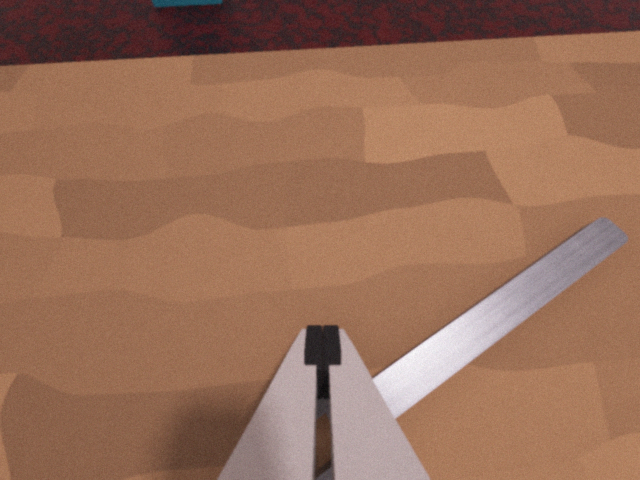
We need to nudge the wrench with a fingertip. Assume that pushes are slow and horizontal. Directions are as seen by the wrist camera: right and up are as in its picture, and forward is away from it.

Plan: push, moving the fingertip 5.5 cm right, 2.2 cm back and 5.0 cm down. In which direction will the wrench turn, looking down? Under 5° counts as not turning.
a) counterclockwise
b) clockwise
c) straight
a

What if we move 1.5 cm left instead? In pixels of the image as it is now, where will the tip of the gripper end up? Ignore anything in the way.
[293, 337]

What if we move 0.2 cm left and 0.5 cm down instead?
[319, 347]
